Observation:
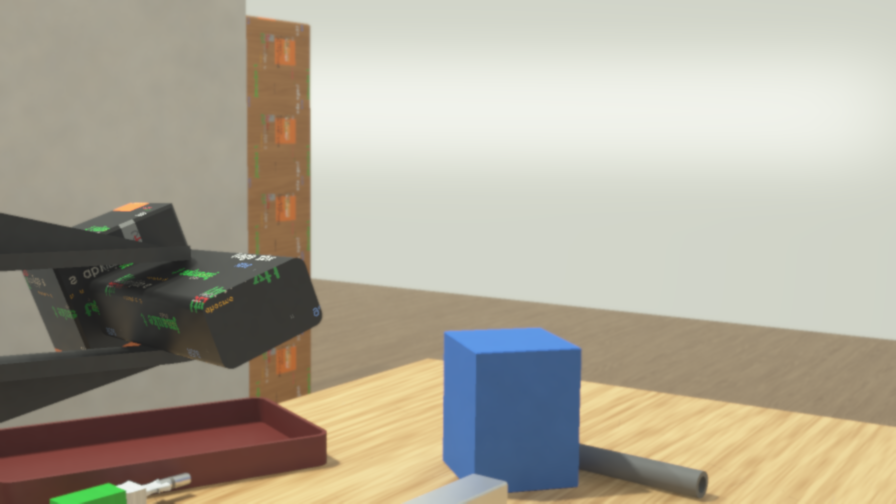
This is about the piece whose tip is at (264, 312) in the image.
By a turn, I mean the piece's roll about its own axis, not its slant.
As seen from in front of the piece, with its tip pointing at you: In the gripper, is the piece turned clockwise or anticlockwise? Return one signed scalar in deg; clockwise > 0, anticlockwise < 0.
-20
